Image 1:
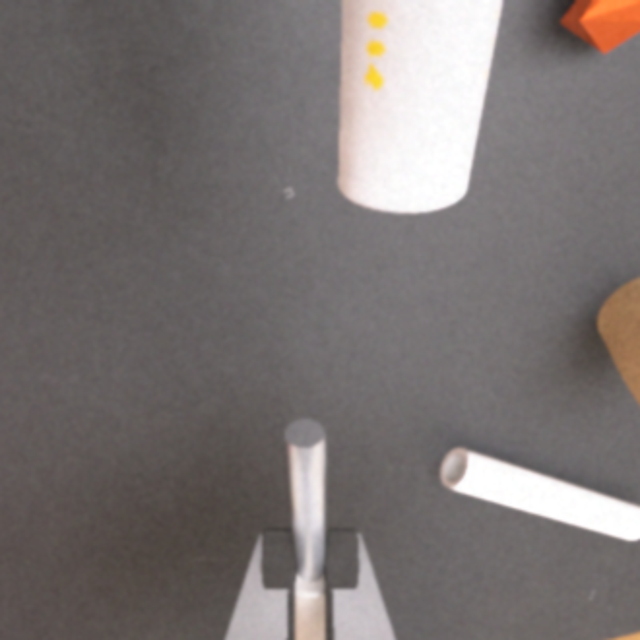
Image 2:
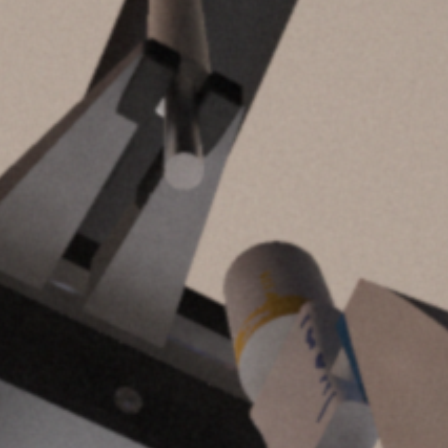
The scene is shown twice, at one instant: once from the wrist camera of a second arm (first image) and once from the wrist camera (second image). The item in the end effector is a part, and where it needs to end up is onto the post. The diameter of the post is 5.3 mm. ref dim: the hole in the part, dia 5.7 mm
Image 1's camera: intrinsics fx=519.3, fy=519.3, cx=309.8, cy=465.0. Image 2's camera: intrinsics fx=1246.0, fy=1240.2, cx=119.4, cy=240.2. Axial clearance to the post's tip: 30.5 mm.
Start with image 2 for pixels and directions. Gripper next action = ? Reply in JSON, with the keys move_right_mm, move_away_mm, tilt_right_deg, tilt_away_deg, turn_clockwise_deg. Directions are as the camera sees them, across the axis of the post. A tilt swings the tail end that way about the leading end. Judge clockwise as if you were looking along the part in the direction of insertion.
{"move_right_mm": -9.1, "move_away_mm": -4.1, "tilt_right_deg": -2, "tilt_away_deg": 2, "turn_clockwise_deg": 0}
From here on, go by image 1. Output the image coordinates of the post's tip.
(304, 433)
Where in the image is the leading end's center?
(401, 187)
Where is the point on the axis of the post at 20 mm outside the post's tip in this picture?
(299, 303)
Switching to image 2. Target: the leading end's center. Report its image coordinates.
(273, 286)
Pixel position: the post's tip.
(184, 171)
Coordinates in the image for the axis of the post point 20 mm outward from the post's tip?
(187, 228)
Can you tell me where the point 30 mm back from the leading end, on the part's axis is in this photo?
(311, 414)
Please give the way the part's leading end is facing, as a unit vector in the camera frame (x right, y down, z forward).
[0.00, -0.36, 0.93]
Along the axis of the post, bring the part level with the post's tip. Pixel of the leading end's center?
(254, 190)
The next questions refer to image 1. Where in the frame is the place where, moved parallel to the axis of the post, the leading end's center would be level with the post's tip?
(375, 420)
